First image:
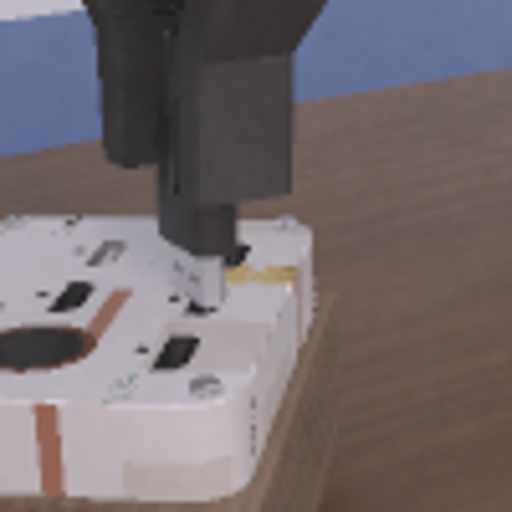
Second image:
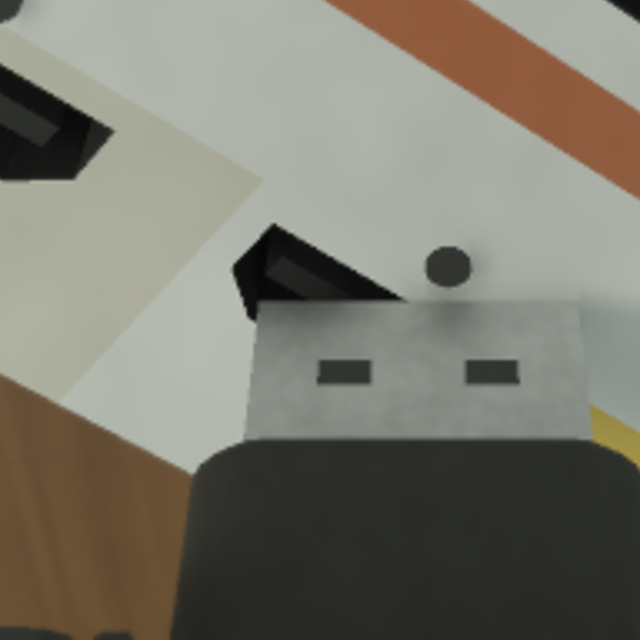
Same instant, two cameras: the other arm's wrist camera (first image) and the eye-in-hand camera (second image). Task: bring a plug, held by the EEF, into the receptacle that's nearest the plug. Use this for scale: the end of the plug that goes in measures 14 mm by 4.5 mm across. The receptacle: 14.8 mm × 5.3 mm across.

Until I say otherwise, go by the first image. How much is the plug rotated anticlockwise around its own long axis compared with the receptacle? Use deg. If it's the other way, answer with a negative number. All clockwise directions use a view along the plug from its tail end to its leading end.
+37.4
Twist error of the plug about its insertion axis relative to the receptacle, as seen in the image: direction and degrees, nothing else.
counterclockwise 37.4°
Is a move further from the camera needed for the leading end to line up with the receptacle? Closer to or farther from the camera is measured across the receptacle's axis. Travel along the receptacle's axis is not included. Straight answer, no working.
No
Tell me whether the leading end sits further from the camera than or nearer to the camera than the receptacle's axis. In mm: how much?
1.7 mm further
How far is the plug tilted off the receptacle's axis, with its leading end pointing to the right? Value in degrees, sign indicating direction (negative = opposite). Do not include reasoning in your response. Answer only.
-0.6
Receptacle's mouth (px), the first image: (206, 300)
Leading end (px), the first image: (199, 295)
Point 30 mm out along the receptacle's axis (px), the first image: (198, 122)
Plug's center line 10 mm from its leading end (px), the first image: (197, 237)
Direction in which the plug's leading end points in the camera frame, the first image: [0.02, 0.93, 0.37]
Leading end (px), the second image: (418, 335)
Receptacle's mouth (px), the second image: (374, 336)
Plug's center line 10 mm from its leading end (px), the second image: (418, 523)
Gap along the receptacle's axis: 0.2 mm
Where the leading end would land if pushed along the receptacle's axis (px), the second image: (418, 331)
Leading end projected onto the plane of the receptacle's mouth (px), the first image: (199, 297)
